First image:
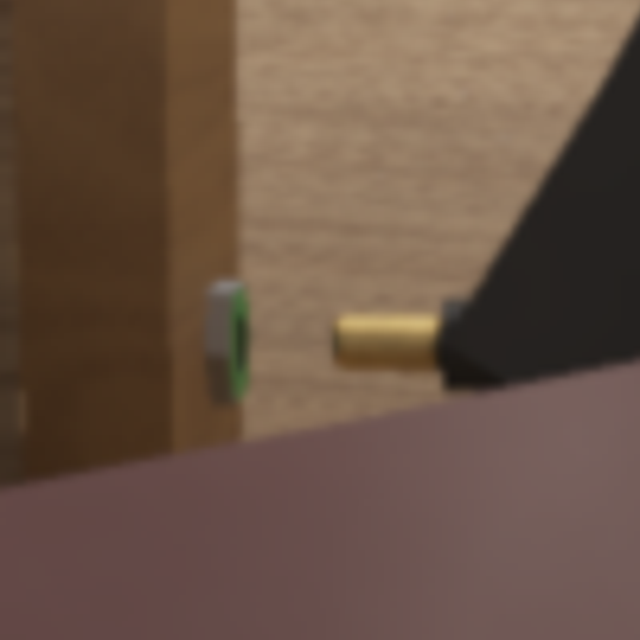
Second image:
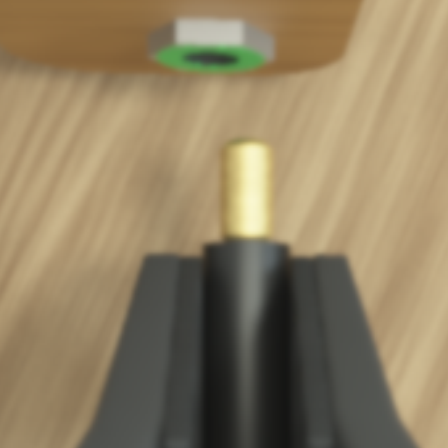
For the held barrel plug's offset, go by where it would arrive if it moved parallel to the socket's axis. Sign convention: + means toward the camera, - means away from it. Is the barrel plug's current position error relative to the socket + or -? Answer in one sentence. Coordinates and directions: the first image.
The error is -.
